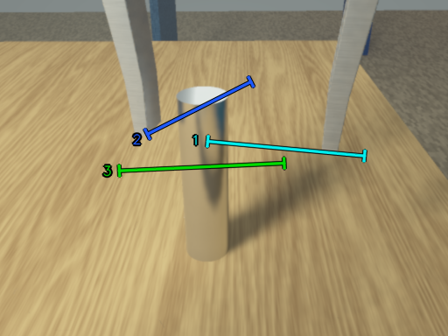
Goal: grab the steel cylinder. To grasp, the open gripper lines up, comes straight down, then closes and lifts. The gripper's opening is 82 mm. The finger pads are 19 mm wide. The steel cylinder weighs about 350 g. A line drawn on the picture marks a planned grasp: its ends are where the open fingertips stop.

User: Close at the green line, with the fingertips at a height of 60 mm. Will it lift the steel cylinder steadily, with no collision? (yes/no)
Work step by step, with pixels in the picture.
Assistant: Open fingertips: [119, 170] and [284, 163]
Way in: clear.
The fingers overlap it by 33 mm from their tips.
Width at the pads: 24 mm
Once gripped, the pads press on it about 10° from head-on.
Weight: about 350 g
Center of mass: [205, 178], 8 mm horizontally from the middle of where it's gripped
The pads can hold that.
Answer: yes
